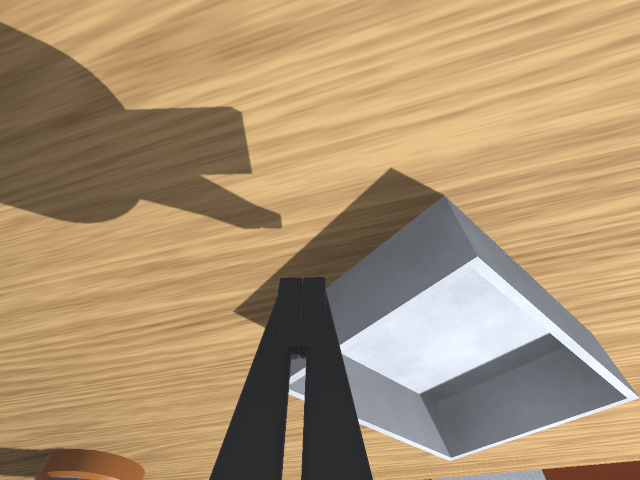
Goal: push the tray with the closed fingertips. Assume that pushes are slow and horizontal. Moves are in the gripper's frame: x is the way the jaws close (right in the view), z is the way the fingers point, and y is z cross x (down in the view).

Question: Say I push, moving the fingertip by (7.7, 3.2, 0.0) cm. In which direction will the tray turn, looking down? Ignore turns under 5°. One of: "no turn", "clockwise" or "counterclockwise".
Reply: clockwise

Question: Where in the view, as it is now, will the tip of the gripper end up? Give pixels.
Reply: (482, 330)

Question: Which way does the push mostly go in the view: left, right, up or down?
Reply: right

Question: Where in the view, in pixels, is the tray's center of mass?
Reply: (444, 347)

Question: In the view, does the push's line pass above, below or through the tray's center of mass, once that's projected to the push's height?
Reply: Above it
